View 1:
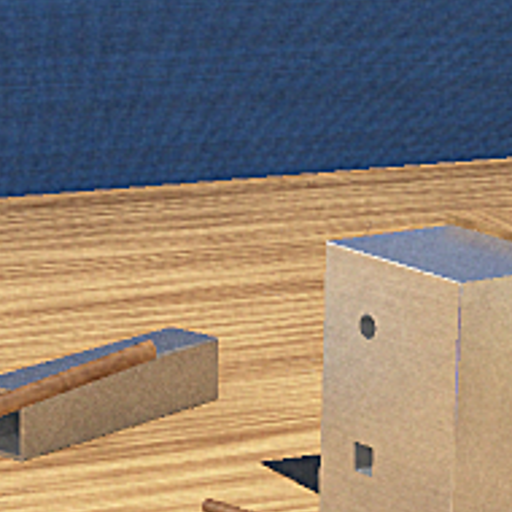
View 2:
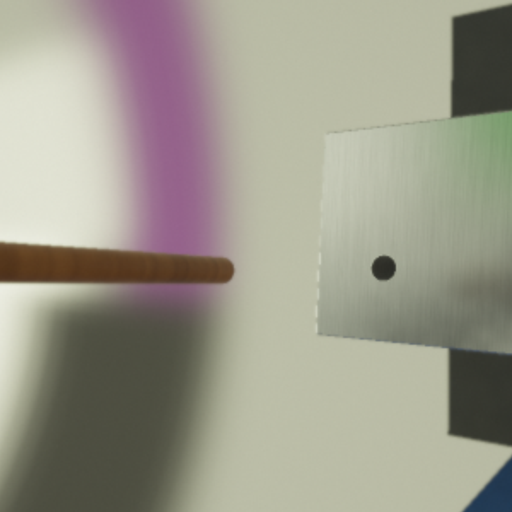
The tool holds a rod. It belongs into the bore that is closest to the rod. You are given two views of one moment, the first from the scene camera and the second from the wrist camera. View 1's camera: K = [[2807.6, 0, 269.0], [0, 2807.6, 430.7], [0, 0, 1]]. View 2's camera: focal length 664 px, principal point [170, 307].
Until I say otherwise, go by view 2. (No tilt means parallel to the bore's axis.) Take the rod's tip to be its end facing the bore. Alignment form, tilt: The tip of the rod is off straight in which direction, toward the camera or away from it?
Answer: The tip is off straight by 11° away from the camera.
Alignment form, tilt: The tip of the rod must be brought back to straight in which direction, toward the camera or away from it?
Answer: The tip must be brought back 11° toward the camera.
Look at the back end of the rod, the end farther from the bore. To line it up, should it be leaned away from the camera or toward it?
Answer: Away
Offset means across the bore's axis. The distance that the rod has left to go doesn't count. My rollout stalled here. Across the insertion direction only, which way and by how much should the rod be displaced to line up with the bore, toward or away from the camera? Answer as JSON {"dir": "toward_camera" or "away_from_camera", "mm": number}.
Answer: {"dir": "toward_camera", "mm": 1.8}
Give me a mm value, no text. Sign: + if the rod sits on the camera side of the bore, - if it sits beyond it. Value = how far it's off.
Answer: -1.8
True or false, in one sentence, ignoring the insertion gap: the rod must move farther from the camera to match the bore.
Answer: False, it must not move farther from the camera.
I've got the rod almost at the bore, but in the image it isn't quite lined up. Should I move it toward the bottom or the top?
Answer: top
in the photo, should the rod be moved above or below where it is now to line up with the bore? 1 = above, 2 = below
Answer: 1
